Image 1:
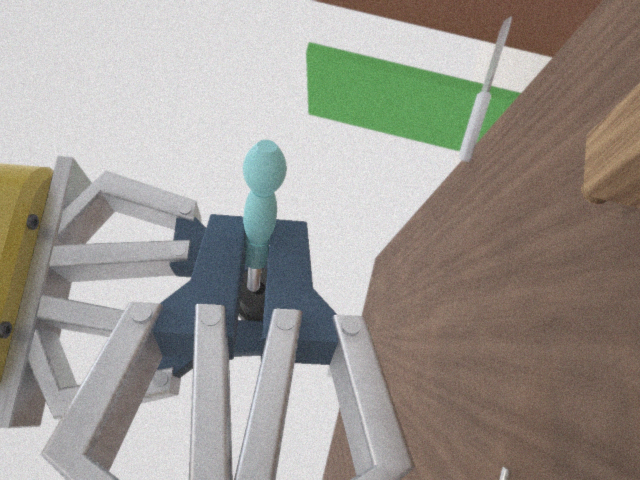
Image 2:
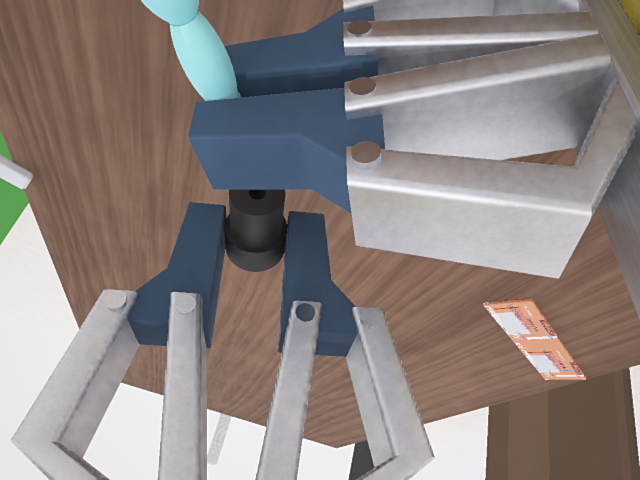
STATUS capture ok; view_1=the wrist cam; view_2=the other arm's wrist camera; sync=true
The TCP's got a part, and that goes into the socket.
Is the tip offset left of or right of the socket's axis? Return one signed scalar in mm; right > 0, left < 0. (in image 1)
-1.6
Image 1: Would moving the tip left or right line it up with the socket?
Right
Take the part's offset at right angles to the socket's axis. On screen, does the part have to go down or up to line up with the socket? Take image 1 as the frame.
Up
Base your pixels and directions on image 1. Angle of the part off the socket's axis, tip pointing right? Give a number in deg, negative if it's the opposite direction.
-3
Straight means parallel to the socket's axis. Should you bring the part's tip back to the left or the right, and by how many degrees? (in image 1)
The right, 3°
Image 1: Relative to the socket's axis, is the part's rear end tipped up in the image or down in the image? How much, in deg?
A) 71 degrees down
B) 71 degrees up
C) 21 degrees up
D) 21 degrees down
C
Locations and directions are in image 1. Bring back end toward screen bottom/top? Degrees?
Toward screen bottom, 21°
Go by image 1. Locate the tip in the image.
(253, 287)
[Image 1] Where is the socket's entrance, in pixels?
(258, 288)
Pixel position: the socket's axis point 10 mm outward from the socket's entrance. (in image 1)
(258, 280)
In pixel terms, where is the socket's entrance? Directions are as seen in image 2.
(257, 192)
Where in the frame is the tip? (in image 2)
(263, 180)
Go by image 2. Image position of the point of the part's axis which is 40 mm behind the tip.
(184, 18)
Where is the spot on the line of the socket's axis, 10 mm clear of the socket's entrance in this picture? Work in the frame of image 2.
(258, 165)
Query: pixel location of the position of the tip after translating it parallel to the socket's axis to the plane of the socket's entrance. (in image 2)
(263, 198)
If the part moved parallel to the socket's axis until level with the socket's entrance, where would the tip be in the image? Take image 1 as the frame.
(253, 292)
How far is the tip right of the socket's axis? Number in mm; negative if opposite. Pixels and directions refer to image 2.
1.4
